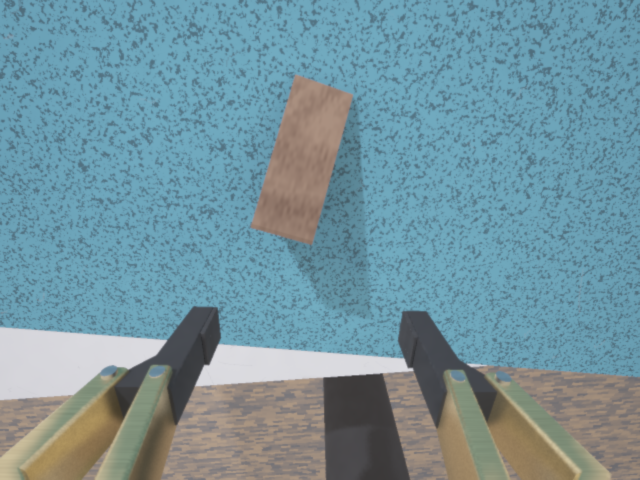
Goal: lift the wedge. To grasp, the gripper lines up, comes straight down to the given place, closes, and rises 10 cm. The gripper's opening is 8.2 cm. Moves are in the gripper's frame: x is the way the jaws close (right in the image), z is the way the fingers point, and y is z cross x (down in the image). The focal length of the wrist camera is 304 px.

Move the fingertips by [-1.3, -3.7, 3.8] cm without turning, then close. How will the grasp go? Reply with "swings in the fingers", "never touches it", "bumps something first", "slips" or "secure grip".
secure grip

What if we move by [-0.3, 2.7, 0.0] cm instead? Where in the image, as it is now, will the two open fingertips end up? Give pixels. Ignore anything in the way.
[218, 368] and [386, 371]

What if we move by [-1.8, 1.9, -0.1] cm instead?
[183, 356] and [356, 359]

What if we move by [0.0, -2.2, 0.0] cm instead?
[215, 280] and [406, 284]
